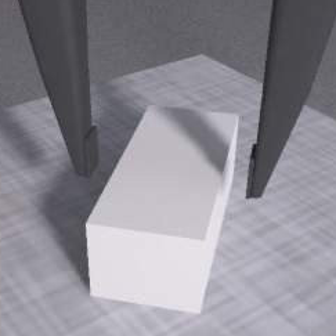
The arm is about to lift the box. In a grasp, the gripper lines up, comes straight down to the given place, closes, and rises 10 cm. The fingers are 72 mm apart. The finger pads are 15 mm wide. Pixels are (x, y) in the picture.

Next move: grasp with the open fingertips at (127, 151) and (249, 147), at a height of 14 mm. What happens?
It slips out as the fingers close.
